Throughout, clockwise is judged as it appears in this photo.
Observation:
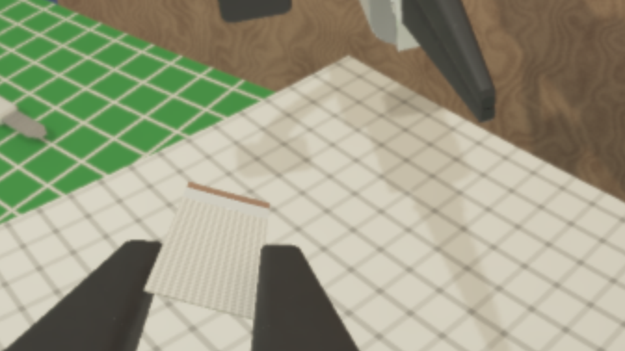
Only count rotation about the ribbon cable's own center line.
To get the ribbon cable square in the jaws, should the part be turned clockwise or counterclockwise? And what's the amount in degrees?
15.0° counterclockwise
